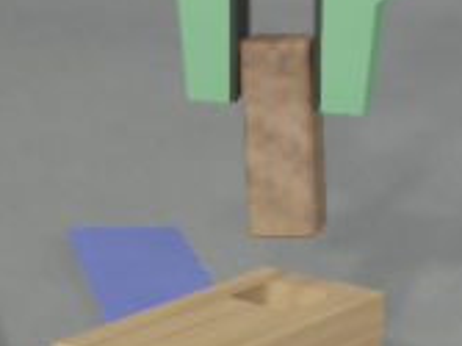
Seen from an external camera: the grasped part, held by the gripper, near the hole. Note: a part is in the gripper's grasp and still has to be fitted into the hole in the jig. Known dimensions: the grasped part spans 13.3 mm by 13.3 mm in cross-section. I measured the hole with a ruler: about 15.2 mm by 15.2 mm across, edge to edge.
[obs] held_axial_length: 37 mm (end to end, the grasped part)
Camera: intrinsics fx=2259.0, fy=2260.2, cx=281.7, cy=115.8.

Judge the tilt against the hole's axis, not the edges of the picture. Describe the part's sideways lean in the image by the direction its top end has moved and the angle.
Left, 4°

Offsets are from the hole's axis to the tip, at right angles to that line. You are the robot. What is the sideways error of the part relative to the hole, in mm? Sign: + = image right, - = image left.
+0.9 mm

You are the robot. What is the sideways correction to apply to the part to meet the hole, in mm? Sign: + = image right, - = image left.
-0.9 mm
